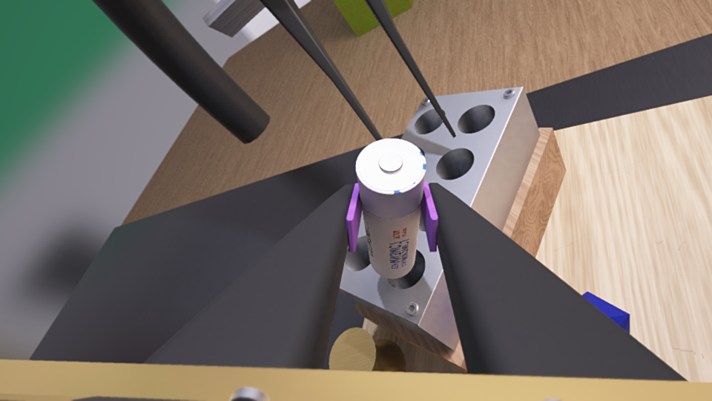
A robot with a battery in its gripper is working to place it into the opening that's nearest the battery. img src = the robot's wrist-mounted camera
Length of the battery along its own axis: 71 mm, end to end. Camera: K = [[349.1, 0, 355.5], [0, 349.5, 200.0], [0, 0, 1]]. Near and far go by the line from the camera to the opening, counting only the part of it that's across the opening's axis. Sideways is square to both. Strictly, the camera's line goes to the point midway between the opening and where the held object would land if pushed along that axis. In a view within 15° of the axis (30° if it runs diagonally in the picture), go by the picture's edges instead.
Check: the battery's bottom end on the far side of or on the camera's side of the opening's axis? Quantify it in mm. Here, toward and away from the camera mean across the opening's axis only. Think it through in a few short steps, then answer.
Tip at [392, 257], opening at [405, 268]
Gap along the axis ≈ 12.2 mm
Pushed straight in, it lands at [404, 268]
Its miss has a component of 0.3 px away from the camera
Scale that way ≈ 1.65 px/mm
Offset = 0.3 / 1.65 = 0.2 mm
=> 0.2 mm to the far side

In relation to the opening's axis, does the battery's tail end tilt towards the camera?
Yes

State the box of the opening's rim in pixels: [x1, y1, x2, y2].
[386, 248, 425, 289]

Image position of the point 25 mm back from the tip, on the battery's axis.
[391, 232]

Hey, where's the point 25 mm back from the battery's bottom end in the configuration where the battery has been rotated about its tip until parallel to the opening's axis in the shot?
[362, 231]
